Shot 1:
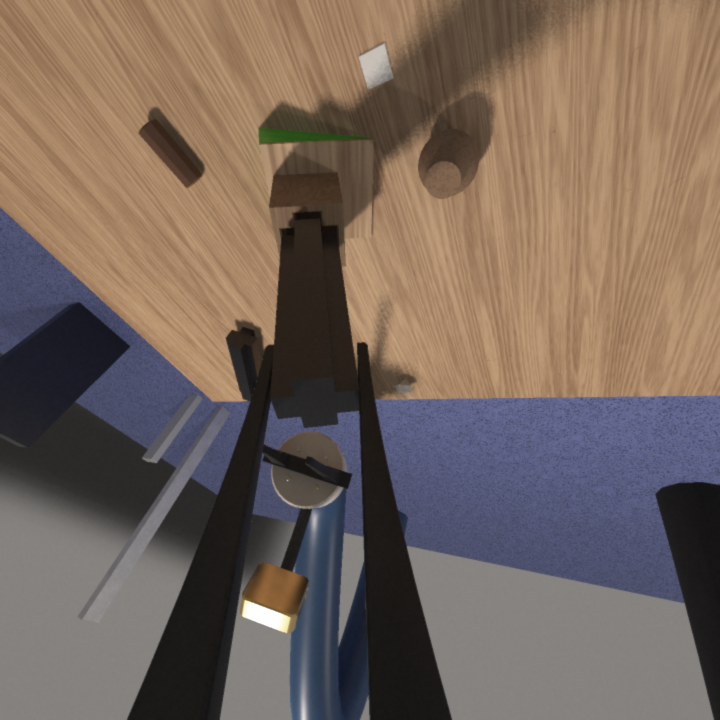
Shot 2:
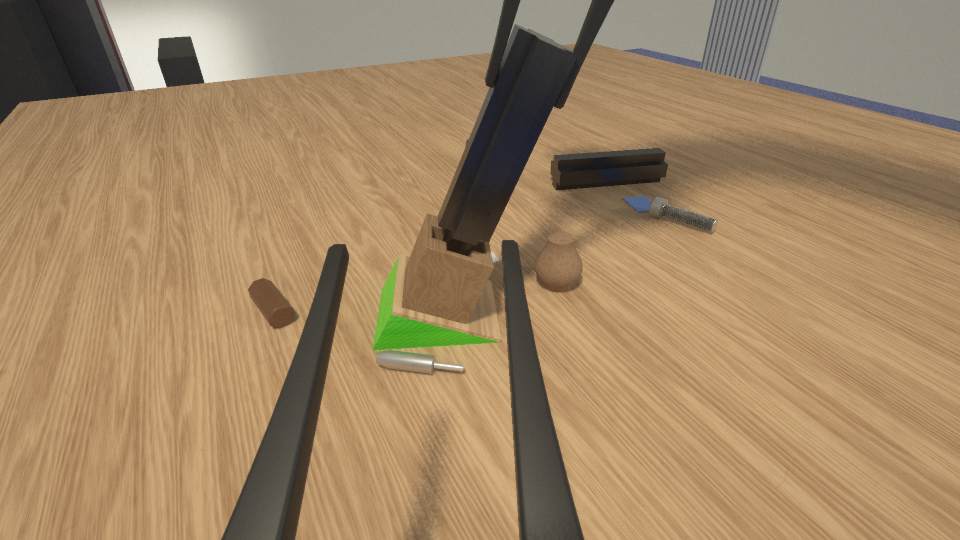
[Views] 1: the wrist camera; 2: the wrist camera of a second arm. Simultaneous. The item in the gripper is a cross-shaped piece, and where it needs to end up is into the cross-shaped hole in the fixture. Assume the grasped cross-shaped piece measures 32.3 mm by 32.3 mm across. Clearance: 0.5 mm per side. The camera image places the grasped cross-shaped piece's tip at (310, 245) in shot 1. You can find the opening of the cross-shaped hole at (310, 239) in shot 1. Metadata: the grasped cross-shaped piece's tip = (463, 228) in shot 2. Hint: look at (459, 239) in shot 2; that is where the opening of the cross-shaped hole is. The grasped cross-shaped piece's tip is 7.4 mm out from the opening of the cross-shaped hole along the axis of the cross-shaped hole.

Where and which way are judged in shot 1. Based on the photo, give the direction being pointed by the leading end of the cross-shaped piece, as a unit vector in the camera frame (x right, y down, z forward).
[-0.12, -0.75, 0.65]
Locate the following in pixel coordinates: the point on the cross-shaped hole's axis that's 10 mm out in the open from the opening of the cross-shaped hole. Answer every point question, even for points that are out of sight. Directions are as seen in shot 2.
(464, 225)
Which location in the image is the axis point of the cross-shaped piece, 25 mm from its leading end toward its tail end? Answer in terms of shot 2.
(478, 193)
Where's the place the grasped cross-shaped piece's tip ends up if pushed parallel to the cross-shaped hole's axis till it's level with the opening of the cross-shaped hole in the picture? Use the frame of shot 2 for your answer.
(459, 238)
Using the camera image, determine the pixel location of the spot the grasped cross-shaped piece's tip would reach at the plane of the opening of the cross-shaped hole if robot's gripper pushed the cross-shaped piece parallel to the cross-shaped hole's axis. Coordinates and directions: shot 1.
(310, 239)
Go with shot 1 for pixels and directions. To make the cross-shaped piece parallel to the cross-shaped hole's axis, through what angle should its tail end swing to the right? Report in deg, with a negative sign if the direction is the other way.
0
